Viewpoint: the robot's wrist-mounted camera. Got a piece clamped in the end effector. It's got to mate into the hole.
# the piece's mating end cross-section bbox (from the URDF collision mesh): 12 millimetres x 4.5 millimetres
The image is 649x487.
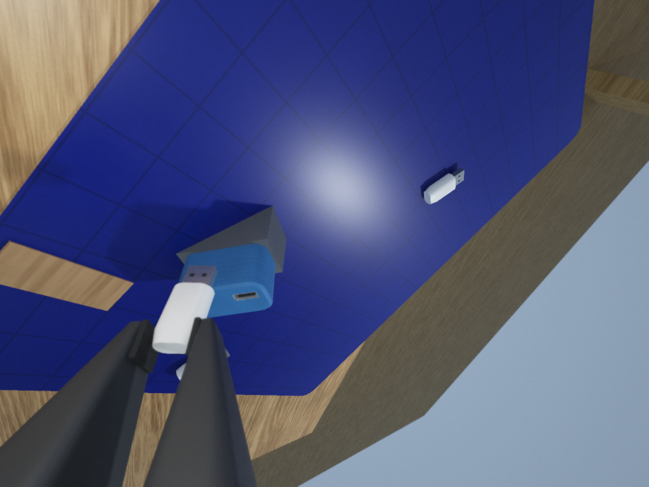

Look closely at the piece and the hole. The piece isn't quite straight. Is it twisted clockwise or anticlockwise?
clockwise

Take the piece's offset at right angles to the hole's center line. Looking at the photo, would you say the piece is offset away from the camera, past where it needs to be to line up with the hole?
No

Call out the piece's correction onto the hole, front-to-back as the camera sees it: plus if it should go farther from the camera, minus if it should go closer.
+25.2 mm

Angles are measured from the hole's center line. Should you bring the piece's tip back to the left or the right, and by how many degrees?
The left, 5°

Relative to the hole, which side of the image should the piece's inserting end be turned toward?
Left

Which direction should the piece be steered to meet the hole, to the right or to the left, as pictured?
It should be steered to the right.

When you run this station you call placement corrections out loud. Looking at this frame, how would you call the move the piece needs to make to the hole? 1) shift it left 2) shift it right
2
